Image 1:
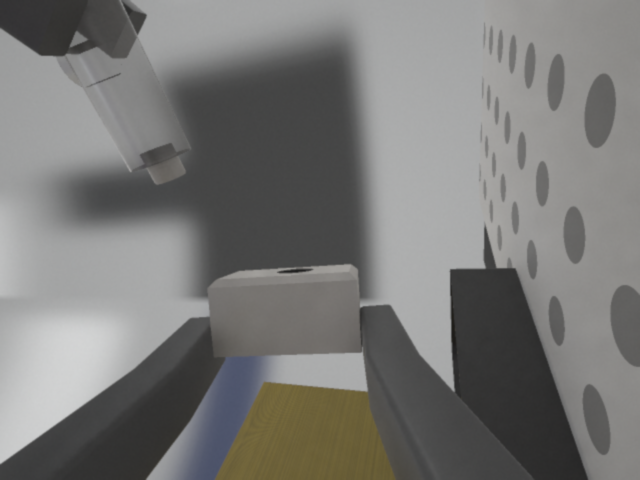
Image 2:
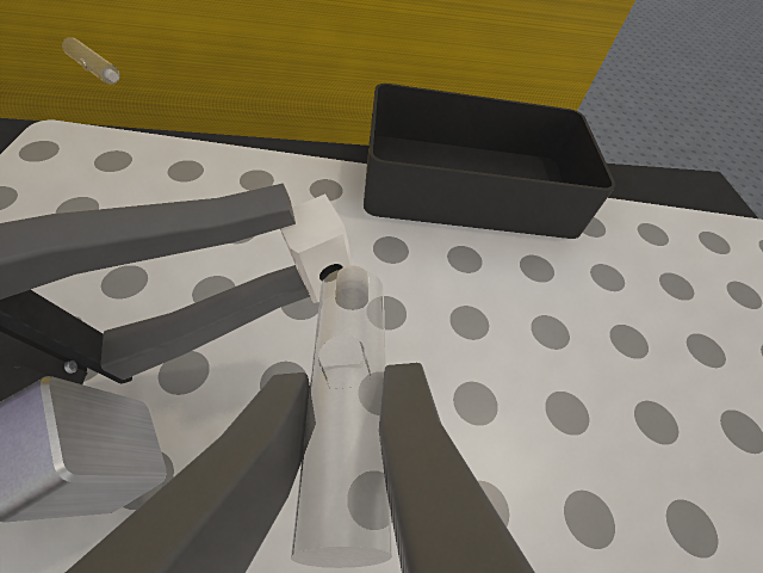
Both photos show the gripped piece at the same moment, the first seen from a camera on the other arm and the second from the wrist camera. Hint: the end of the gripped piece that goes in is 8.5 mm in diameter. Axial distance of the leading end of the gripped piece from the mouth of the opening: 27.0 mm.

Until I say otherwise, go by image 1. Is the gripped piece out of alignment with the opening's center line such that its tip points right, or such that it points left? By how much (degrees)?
19° right
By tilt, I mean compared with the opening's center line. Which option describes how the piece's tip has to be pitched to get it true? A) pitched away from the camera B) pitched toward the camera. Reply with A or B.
B
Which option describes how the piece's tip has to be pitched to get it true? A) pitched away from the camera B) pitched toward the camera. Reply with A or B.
B
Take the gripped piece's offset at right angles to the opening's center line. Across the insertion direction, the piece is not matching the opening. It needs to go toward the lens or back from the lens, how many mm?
Toward the lens, 12.4 mm.
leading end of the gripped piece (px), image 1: [171, 178]
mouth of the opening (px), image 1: [295, 270]
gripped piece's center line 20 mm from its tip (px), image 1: [131, 102]
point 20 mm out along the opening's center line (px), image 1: [289, 193]
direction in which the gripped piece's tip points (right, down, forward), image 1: [0.30, 0.85, 0.43]
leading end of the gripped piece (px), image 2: [352, 276]
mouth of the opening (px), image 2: [331, 273]
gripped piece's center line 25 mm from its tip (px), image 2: [349, 354]
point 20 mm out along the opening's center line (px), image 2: [354, 315]
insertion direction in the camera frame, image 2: [-0.46, -0.74, 0.50]
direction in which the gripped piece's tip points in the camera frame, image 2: [-0.02, -0.73, 0.68]
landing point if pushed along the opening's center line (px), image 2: [315, 211]
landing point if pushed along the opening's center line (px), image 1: [180, 277]
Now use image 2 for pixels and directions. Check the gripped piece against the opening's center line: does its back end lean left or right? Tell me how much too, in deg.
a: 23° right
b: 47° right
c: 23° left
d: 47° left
c
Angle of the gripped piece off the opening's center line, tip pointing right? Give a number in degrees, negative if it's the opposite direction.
23
